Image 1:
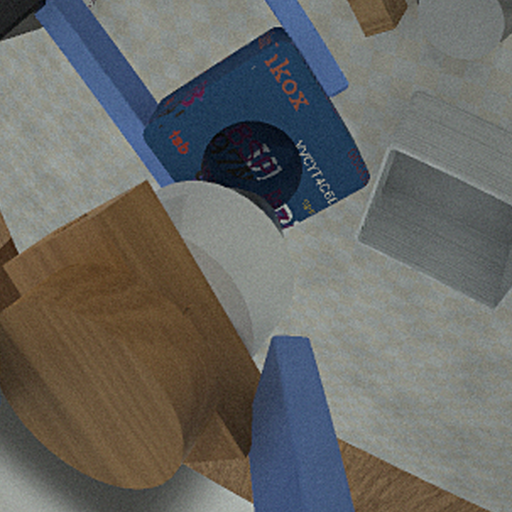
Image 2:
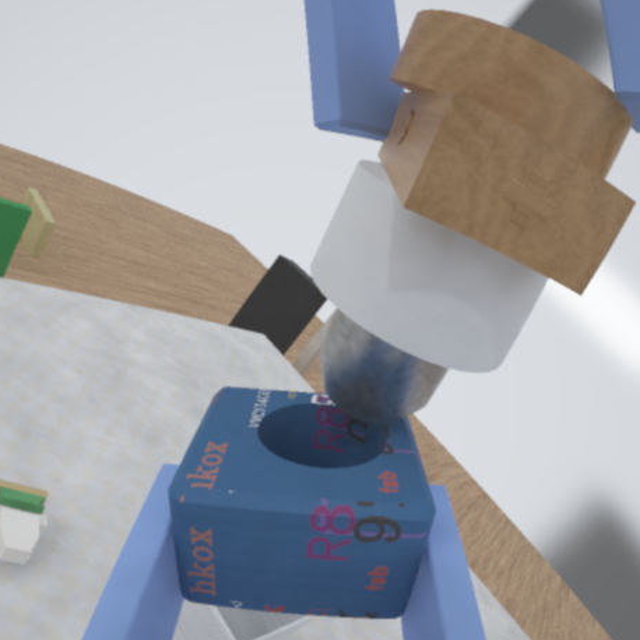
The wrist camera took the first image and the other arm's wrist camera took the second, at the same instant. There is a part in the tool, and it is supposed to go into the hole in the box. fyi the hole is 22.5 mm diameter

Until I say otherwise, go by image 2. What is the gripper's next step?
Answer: Tilt the part's tail end 18 degrees to the left and 11 degrees further from the camera, pivoting on its tip. Shift the part 6.4 mm to the left and 9.8 mm nearer to the camera. Then push it straight in.
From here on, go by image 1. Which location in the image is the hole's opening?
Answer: (251, 169)
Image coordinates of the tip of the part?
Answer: (246, 223)
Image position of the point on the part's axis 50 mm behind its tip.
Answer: (127, 352)
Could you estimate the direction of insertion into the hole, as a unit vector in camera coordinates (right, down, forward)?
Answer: [0.22, -0.47, 0.86]
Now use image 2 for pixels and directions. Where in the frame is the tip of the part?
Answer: (362, 395)
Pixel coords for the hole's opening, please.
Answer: (322, 432)
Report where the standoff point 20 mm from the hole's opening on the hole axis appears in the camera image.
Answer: (332, 319)
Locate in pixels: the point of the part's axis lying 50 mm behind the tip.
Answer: (491, 142)
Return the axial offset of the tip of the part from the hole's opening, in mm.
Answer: 3.4 mm
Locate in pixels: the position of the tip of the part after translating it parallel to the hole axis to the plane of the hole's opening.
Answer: (360, 411)
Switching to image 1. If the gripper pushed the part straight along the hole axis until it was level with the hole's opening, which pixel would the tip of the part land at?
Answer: (246, 216)
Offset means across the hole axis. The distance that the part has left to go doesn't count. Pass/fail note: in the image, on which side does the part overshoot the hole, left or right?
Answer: Left
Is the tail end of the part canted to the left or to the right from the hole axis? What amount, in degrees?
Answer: Left, 20 degrees
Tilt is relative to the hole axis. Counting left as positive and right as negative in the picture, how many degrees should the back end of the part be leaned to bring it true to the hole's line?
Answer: -20°
